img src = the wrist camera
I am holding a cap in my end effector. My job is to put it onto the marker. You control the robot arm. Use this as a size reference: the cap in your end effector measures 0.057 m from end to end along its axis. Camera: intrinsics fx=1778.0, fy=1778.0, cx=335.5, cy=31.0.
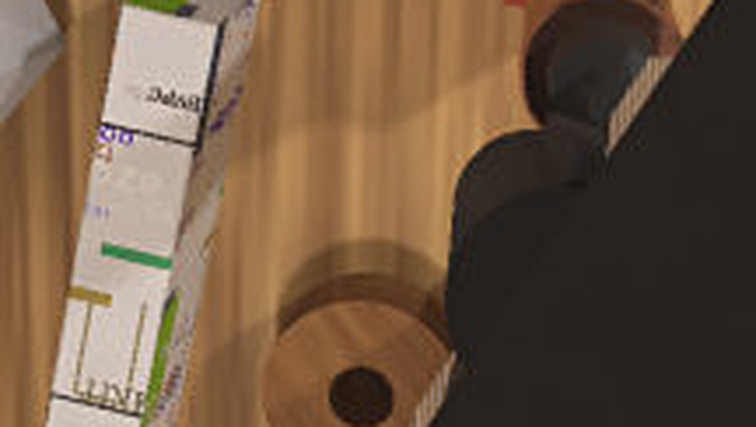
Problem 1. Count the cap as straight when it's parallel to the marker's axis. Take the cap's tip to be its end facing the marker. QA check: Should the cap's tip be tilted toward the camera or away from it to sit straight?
The tip should be tilted 10° toward the camera.
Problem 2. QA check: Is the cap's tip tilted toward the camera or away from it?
The tip is tilted 10° away from the camera.
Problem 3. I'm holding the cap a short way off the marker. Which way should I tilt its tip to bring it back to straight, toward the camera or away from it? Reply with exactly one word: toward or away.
toward
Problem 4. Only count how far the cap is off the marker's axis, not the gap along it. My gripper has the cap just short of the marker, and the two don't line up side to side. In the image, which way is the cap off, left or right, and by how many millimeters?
Left, 7.3 mm
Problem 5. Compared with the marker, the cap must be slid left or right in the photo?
Right
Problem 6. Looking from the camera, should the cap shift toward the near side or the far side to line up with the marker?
Near side
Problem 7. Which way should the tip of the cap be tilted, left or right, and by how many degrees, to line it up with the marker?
Right, 3 degrees
